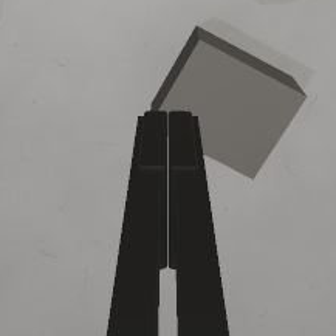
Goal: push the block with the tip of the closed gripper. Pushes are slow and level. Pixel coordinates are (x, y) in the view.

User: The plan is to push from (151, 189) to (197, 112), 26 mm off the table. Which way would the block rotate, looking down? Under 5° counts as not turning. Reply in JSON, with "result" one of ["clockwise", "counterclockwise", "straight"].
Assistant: {"result": "clockwise"}
